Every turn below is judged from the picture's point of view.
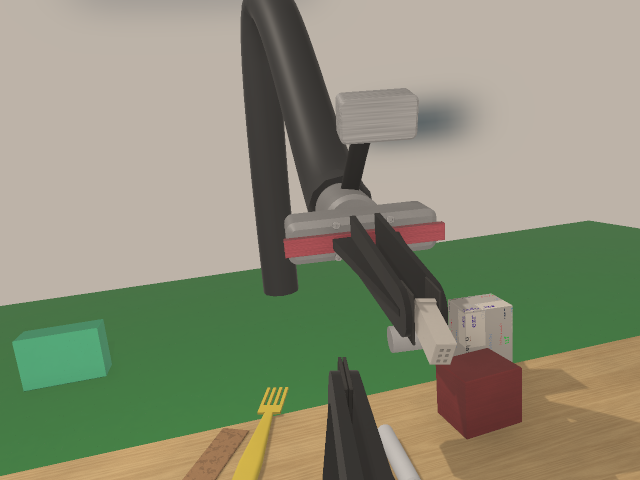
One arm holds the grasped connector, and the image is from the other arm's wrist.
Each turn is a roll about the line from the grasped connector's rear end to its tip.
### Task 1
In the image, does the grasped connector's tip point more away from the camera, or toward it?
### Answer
Toward
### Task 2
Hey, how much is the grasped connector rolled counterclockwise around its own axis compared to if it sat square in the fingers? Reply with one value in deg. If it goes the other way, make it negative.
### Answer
-8
